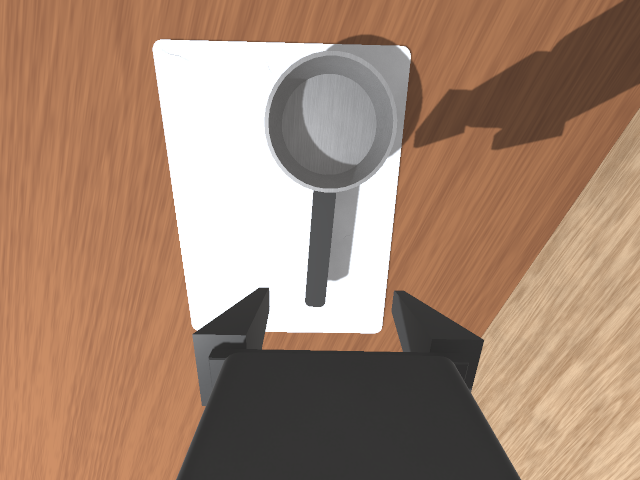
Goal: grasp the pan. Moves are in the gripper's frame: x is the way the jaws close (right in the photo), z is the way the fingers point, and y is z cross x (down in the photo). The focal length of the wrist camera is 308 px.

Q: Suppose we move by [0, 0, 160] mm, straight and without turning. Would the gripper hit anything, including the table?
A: No
